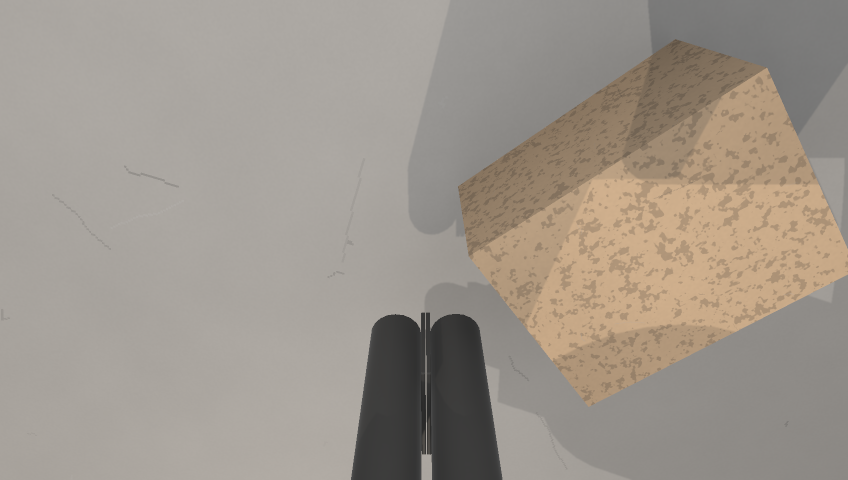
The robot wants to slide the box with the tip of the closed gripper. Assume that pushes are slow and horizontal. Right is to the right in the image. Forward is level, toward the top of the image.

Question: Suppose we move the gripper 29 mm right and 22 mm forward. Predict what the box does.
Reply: It slides along with almost no turn.

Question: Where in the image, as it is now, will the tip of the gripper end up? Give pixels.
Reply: [551, 274]

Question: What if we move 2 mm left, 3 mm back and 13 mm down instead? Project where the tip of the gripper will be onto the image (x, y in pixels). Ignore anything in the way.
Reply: [418, 330]
